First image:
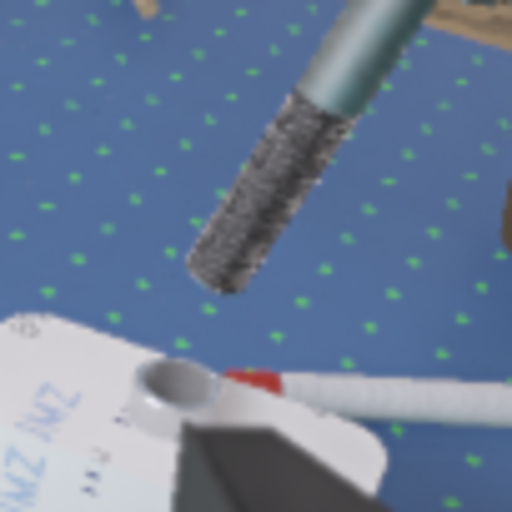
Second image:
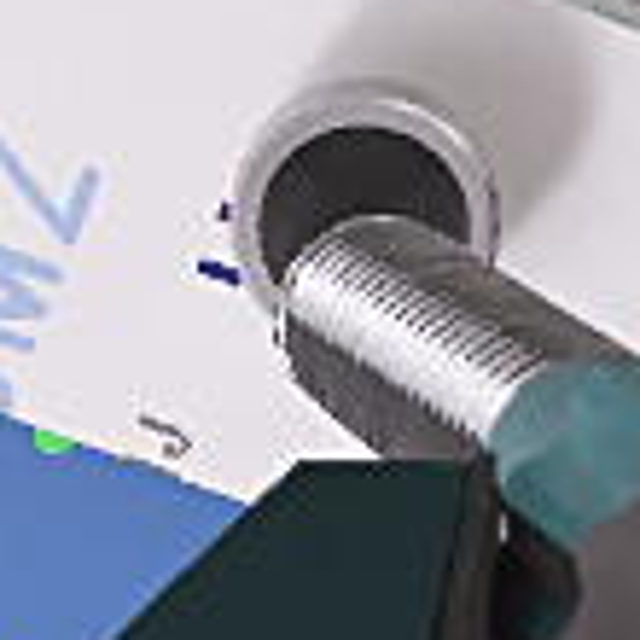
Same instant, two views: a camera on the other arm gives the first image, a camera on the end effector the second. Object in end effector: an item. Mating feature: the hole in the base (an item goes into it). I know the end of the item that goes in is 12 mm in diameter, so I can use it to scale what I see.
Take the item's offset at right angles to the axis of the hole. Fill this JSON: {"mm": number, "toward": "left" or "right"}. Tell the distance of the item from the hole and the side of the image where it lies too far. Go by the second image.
{"mm": 0.9, "toward": "right"}
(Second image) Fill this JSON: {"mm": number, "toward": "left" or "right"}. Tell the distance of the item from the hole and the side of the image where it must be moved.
{"mm": 0.9, "toward": "left"}
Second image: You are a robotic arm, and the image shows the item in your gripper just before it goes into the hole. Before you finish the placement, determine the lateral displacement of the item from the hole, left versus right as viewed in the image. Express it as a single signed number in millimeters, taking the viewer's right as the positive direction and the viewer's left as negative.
+0.9 mm
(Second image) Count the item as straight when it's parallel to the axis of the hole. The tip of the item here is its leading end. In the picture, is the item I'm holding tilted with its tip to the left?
Yes
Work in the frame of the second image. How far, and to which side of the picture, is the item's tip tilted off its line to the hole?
15.6° to the left
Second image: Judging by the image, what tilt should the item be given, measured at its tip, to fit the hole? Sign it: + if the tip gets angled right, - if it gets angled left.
15.6°
